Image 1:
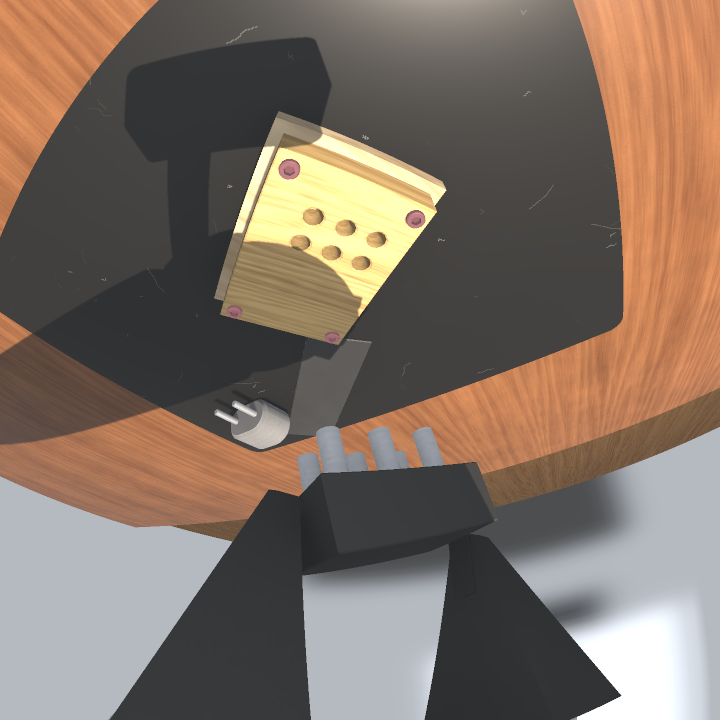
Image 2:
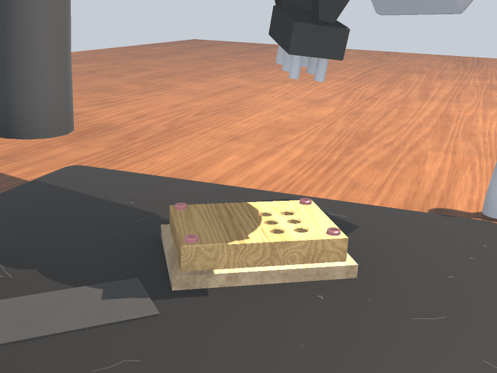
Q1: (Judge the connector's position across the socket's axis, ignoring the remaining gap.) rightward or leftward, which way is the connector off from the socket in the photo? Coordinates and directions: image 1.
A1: rightward
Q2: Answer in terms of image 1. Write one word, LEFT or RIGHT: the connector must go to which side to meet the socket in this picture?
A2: LEFT
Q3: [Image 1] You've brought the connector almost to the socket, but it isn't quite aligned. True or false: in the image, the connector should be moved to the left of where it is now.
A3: True
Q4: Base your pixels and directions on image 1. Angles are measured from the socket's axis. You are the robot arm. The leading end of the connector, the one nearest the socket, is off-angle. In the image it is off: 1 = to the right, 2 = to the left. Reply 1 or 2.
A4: 2
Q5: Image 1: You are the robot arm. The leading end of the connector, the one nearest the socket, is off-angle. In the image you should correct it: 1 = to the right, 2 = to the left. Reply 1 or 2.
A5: 1
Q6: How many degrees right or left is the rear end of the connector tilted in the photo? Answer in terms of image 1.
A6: 10° right.
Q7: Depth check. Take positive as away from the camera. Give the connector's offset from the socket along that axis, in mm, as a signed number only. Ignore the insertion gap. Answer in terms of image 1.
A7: -1.0
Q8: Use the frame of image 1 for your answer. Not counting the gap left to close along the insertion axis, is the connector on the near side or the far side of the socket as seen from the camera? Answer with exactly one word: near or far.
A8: near
